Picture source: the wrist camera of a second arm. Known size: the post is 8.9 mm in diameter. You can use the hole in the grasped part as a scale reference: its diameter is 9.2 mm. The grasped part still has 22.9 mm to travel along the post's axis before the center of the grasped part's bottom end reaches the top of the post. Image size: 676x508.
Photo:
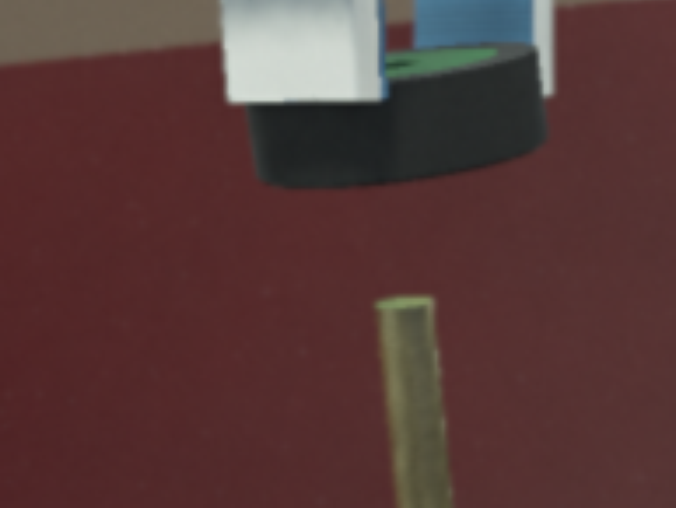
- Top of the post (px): (403, 302)
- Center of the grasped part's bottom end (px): (403, 158)
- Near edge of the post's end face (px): (404, 307)
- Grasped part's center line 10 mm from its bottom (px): (394, 94)
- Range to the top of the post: 26.8 cm
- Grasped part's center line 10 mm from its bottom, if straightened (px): (397, 94)
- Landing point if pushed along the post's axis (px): (418, 303)
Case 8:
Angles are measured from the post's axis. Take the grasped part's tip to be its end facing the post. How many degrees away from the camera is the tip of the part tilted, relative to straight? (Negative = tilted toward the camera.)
3°
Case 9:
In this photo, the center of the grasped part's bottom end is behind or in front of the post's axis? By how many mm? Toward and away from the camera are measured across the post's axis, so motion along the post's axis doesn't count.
Can't tell exactly from this view: probably between 10 mm in front and 3 mm behind. A closer look or another angle would help.
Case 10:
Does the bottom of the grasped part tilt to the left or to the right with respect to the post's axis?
Right
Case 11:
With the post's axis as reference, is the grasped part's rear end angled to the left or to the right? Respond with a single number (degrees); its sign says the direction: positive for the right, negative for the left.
-2
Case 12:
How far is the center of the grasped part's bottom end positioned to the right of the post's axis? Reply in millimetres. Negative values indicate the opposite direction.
2
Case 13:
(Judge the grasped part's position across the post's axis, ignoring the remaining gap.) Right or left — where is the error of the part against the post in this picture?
Right
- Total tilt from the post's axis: 4°
